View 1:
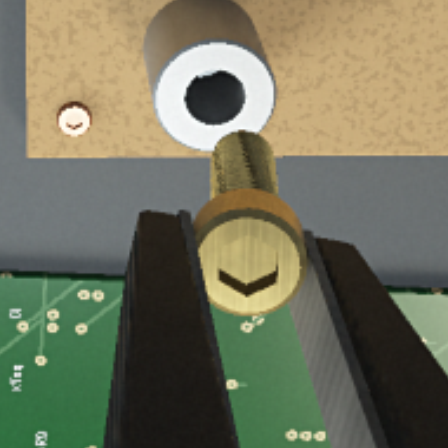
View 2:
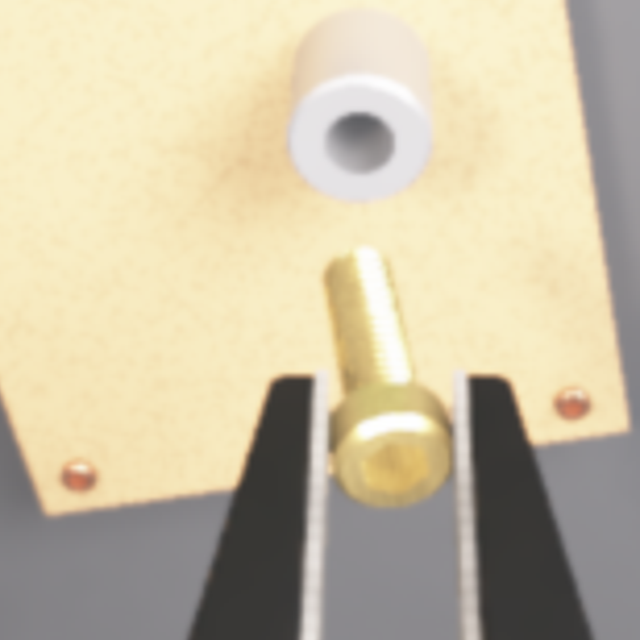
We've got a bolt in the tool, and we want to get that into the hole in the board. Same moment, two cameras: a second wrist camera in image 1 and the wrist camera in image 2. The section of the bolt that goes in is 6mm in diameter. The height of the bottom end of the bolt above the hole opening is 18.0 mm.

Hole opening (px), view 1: (215, 97)
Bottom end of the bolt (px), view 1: (242, 158)
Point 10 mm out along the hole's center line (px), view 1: (227, 139)
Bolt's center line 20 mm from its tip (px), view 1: (247, 249)
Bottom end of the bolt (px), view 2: (357, 275)
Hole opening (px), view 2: (359, 143)
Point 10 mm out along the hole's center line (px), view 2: (358, 203)
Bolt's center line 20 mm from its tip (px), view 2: (389, 439)
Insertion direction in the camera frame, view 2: [0.00, -0.56, 0.83]
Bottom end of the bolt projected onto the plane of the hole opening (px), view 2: (359, 163)
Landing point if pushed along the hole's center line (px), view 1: (219, 80)
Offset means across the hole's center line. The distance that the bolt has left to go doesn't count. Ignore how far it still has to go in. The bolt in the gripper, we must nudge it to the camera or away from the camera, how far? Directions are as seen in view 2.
To the camera, 2.0 mm.
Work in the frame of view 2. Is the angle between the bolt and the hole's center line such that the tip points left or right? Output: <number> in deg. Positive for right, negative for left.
-7.9
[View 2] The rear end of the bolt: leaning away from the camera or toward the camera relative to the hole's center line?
Away
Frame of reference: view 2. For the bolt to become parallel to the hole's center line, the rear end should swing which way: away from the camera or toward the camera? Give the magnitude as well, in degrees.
Toward, 3.8 degrees
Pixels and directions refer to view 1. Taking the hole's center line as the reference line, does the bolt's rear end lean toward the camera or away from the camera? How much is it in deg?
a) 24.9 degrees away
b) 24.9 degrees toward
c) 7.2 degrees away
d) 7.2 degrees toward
d
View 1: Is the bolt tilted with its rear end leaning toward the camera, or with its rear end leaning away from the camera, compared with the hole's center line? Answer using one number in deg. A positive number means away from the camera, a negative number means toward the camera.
-7.2
